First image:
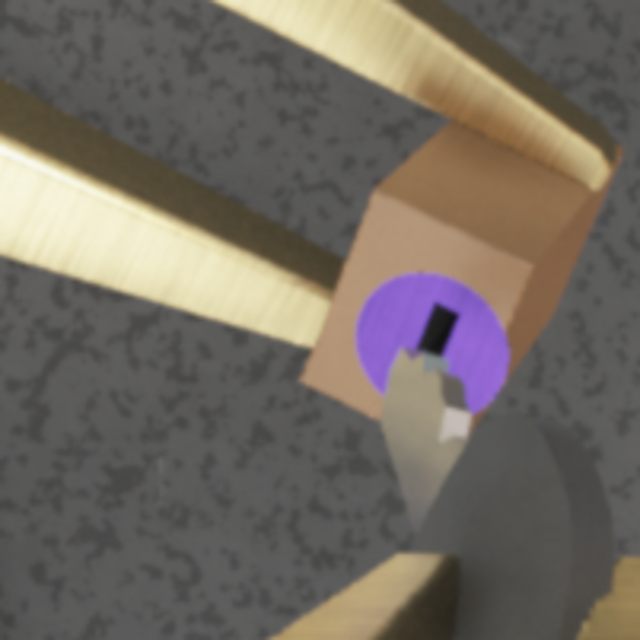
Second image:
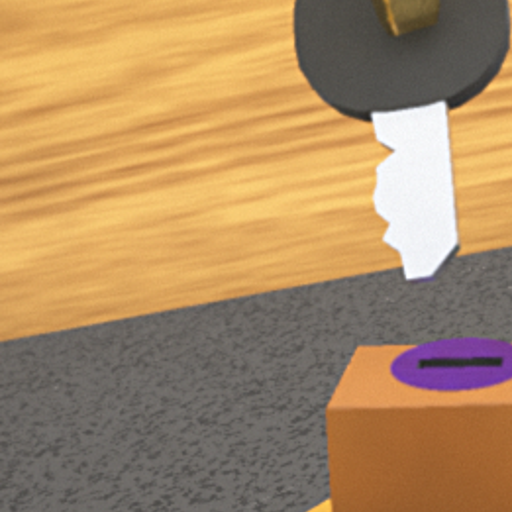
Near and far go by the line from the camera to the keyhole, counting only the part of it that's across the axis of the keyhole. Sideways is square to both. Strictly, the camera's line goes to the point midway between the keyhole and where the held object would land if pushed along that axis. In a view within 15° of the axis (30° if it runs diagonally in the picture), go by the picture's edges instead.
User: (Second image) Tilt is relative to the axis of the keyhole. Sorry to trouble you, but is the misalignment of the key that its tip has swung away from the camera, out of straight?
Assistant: No

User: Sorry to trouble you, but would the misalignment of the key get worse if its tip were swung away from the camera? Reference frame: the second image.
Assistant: No

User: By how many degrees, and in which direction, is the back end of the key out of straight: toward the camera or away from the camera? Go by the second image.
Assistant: 33°, away from the camera

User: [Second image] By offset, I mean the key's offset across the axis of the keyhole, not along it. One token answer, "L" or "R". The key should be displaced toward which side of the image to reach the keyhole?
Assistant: R

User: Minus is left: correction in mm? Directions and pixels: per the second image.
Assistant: 3.7 mm

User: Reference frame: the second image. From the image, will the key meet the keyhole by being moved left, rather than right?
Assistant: No

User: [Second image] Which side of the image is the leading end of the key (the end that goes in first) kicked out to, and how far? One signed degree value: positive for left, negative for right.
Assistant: -2°
